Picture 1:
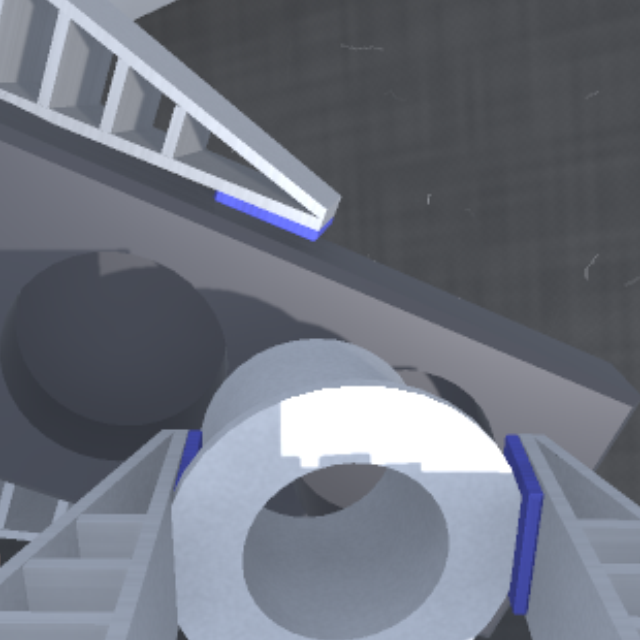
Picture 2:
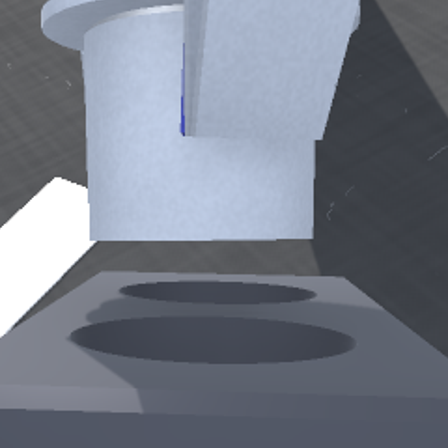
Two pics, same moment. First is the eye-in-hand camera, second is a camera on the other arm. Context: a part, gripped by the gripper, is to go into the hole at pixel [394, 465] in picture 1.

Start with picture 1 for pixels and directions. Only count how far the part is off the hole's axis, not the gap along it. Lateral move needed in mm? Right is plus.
11 mm
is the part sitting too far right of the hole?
no
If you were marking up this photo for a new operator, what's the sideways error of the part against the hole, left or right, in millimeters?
Left, 11 mm
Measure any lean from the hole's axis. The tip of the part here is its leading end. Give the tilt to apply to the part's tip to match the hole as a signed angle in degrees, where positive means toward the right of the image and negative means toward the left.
+3°
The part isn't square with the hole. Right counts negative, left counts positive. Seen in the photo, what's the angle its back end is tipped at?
-3°
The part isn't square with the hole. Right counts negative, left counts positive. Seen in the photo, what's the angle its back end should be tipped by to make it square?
3°
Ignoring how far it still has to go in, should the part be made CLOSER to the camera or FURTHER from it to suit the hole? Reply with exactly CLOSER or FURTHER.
FURTHER
